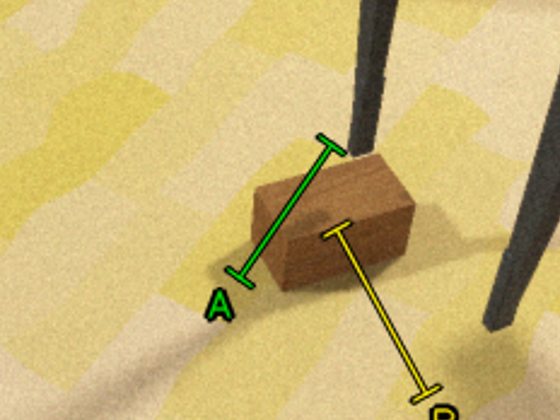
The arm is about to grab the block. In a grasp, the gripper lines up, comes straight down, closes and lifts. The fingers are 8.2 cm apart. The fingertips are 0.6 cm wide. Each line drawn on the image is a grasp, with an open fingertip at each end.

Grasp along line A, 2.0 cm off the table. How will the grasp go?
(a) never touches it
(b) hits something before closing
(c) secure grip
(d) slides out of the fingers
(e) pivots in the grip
d
